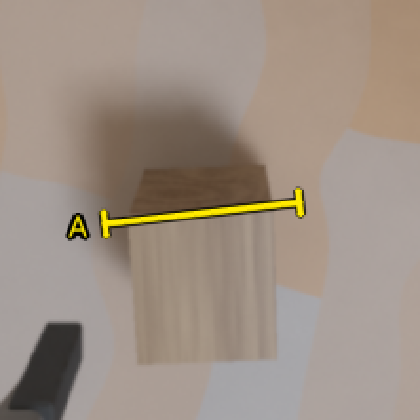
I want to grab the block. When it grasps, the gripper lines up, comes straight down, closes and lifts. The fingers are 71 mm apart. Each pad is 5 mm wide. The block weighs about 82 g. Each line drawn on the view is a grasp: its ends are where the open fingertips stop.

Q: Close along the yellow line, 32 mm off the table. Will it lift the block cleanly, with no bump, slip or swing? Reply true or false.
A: true
